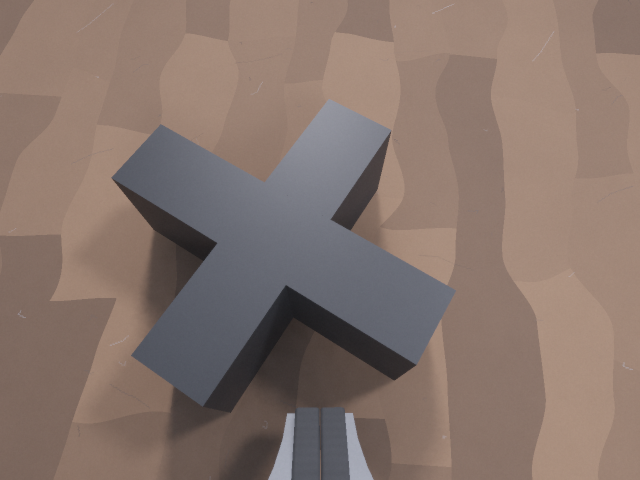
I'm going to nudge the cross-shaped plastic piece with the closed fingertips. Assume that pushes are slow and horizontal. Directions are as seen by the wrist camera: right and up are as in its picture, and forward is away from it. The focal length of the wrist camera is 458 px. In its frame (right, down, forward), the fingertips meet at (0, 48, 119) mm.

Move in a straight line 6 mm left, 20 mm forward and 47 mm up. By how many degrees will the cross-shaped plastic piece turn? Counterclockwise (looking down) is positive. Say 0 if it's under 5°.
13

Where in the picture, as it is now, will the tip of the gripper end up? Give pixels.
(301, 242)

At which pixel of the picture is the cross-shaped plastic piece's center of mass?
(280, 255)

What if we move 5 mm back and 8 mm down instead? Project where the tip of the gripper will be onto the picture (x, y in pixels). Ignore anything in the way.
(320, 462)
